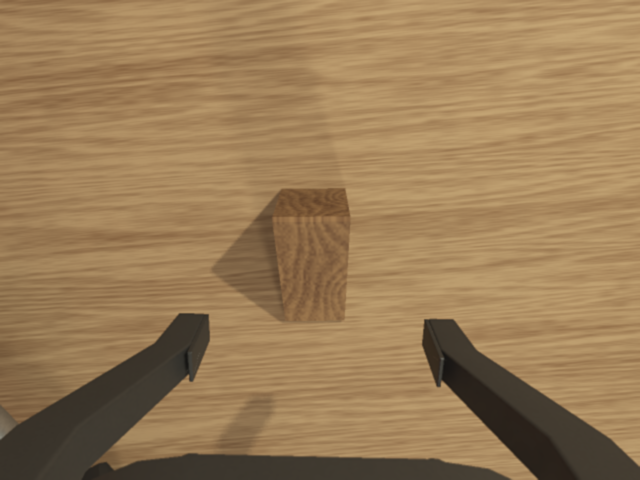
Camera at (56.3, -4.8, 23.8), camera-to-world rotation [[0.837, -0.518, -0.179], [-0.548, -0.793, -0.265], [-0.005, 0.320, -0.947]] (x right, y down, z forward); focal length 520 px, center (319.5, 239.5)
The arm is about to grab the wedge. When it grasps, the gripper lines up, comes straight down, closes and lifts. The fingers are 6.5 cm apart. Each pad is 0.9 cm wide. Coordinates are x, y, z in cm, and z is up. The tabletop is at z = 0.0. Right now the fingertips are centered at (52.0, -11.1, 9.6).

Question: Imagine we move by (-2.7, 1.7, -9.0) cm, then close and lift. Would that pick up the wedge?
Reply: No.

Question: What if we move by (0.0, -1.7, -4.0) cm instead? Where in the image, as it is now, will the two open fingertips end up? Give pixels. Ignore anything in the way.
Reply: (257, 310) and (425, 313)

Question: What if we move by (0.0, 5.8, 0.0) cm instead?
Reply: (81, 168) and (318, 173)
